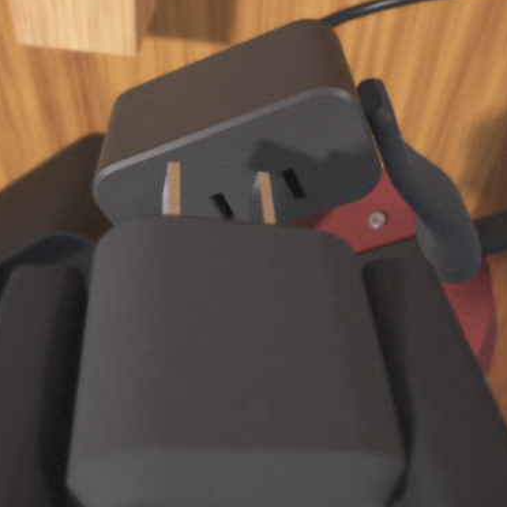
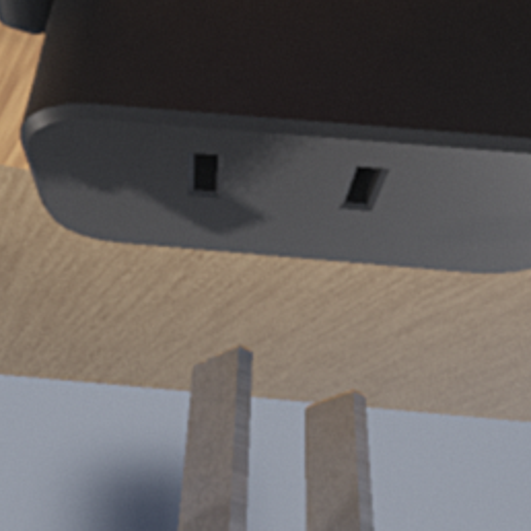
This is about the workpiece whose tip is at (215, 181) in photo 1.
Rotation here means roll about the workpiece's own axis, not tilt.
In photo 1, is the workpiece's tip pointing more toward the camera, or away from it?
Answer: away
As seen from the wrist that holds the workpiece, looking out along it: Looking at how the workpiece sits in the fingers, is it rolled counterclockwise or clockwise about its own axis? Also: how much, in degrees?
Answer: 12 degrees clockwise
